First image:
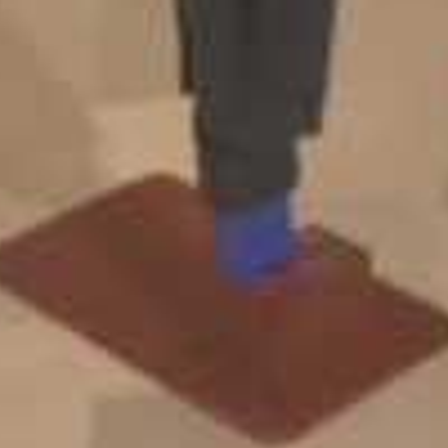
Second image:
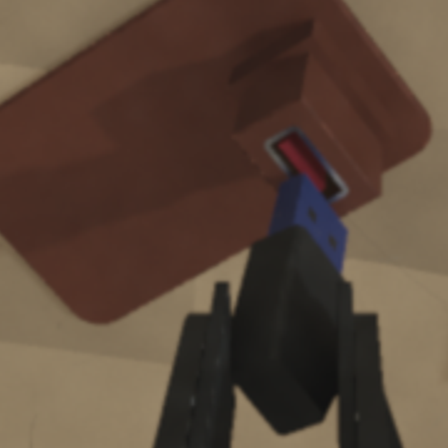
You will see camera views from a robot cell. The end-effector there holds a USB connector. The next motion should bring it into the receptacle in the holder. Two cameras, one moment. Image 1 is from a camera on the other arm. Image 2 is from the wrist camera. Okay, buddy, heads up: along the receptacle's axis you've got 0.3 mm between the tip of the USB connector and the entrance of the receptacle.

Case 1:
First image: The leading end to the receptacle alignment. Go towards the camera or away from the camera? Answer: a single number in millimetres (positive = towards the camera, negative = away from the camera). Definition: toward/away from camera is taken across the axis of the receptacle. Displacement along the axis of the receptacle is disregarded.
-2.1
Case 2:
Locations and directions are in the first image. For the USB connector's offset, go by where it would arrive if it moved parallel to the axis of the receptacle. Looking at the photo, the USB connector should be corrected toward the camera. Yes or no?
No
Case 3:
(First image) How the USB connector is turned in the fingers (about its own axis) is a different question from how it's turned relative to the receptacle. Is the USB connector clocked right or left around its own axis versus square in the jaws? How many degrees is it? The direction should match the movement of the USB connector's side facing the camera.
32.2 deg right
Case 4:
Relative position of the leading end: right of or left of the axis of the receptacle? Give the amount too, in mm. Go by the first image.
6.1 mm left
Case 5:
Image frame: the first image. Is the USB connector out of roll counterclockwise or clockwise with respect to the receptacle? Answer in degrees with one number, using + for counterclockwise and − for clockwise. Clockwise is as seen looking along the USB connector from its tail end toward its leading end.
-2.7
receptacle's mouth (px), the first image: [297, 258]
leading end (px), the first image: [257, 264]
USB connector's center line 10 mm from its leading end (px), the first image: [252, 206]
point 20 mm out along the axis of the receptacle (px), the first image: [295, 143]
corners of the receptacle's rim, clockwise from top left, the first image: [257, 267], [313, 237], [335, 248], [279, 279]
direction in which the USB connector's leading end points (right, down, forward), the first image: [0.06, 0.86, 0.51]
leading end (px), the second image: [314, 206]
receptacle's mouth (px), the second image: [306, 167]
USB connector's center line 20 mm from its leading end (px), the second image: [293, 314]
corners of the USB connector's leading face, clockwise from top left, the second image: [279, 182], [304, 170], [349, 230], [323, 241]
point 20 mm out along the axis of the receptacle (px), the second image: [292, 264]
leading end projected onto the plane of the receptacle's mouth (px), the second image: [314, 205]
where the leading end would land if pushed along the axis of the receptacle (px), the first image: [257, 266]
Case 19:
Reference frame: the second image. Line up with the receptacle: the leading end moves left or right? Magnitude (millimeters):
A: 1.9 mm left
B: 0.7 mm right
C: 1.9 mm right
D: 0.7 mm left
A
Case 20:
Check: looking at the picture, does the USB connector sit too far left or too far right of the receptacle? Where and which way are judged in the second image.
Too far right
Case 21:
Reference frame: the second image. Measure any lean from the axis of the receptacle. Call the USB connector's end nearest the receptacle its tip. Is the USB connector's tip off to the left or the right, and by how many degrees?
The right, 2.6°
